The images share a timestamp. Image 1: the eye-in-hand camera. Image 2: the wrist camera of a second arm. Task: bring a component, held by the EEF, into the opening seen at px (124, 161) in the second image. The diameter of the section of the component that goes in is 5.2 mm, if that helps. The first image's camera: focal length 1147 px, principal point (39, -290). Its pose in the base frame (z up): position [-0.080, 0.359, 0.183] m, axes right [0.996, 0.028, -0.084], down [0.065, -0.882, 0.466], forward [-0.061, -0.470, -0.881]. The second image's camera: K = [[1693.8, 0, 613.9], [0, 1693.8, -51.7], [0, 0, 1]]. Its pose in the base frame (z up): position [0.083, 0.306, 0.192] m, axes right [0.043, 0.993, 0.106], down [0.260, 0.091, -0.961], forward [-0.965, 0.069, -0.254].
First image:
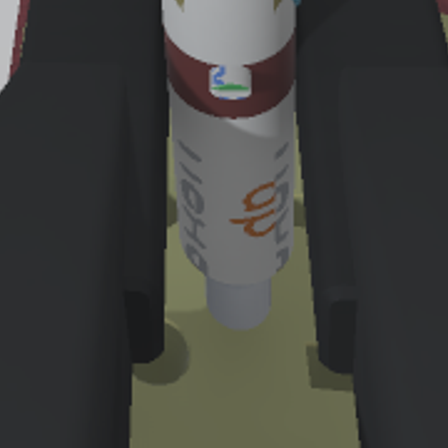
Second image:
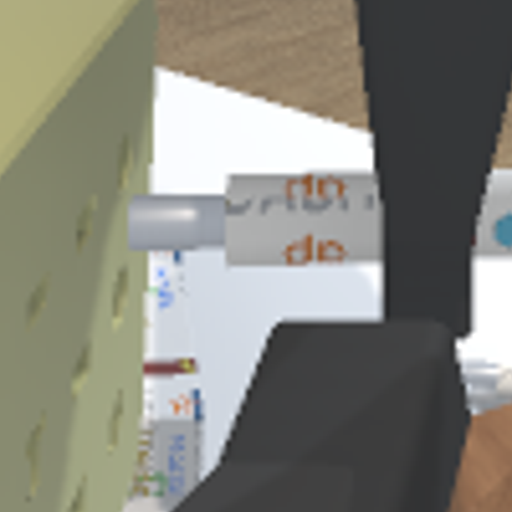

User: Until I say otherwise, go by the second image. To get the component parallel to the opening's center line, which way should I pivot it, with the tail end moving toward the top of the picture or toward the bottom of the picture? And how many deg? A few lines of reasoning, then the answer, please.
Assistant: Leading end at (130, 223)
30 mm back along its center line: (448, 214)
If it were straight, that would be at (448, 248)
The difference has a component of 33.8 px toward the top of the picture
At about 10.51 px/mm, that's 33.8 / 10.51 = 3.2 mm
Its tail end leans asin(3.2 / 30) = 6° that way, so its leading end points toward the bottom of the picture
So: 6° down
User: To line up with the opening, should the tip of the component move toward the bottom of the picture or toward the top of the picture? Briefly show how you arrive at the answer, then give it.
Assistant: Leading end at (130, 223), opening at (124, 161)
Gap along the axis ≈ 2.2 mm
Pushed straight in, it lands at (107, 221)
Its miss has a component of 61.7 px toward the bottom of the picture
Scale that way ≈ 10.58 px/mm
Offset = 61.7 / 10.58 = 5.8 mm
So: Up
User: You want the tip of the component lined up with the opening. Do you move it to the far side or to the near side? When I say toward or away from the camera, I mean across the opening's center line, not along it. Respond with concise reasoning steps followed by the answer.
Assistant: The second image: leading end at (130, 223), opening at (124, 161)
The first image: leading end at (238, 300), opening at (155, 349)
Let g be the gap along the axis, d the offset away from the second image's camera, and s the offset downward in the second image
s ≈ 5.8 mm
In the second image it looks 1.2 mm out along the axis: 0.98 g + 0.2 d = 1.2
In the first image it looks 6.1 mm across the axis (right is positive): -0.95 d + 0.3 s = 6.1
Solving: g = 2.2 mm, d = -4.6 mm
So: Far side
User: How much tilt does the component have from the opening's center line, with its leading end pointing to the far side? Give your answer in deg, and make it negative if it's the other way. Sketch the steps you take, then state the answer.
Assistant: If it were straight, the component would be seen about 79° from end-on
It's seen about 85° from end-on
Its tail end leans 85 - 79 = 6° to the far side, so its leading end points to the near side
So: -6
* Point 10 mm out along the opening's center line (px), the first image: (165, 267)
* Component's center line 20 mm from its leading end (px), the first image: (232, 136)
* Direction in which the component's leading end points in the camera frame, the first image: [0.11, 0.85, 0.51]
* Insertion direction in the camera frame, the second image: [-0.99, -0.09, -0.07]
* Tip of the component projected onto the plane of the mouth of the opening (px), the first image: (235, 317)
